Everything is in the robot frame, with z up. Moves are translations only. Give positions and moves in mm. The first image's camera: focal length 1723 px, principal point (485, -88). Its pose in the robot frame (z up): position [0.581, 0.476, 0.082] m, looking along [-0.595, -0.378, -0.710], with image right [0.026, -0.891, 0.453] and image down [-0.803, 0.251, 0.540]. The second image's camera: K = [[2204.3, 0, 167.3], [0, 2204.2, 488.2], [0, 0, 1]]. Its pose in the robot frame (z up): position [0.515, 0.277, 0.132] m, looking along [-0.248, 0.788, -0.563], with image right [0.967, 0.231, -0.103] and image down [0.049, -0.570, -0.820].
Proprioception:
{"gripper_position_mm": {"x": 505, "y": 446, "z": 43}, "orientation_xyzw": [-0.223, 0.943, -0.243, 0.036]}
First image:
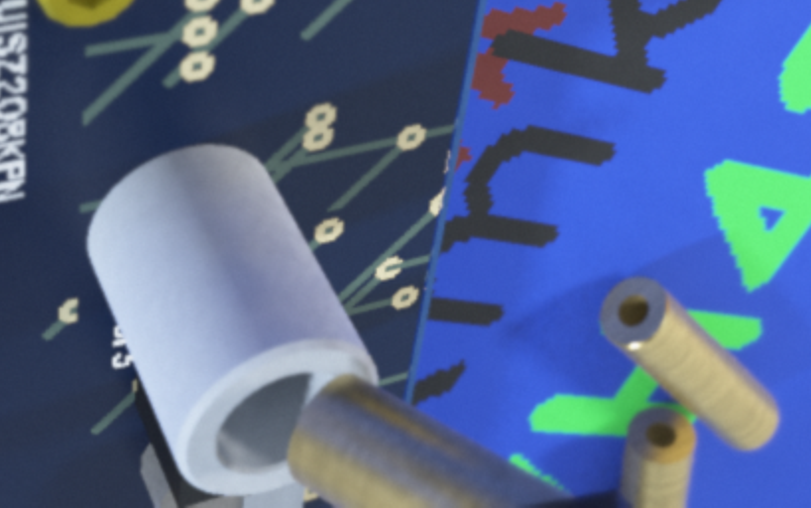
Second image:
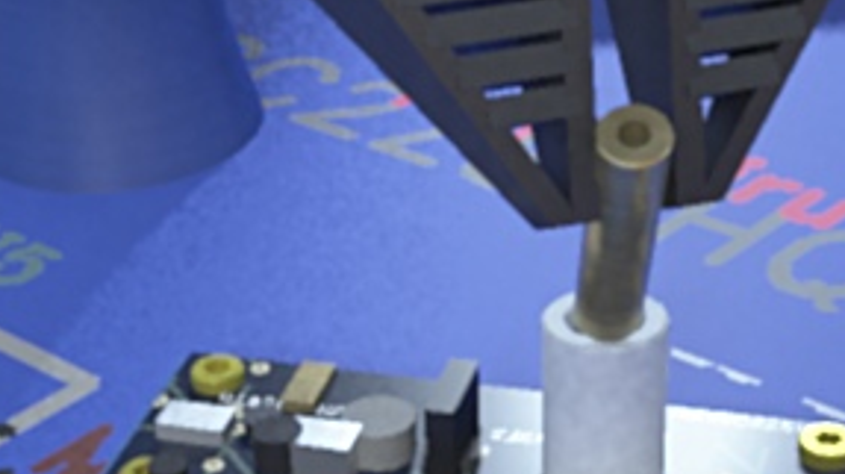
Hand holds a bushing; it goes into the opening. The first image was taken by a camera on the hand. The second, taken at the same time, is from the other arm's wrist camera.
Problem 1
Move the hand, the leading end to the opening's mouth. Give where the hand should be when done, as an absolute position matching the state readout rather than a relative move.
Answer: {"x": 505, "y": 448, "z": 41}
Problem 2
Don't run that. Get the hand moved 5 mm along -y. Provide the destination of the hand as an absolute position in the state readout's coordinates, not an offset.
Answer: {"x": 505, "y": 441, "z": 43}
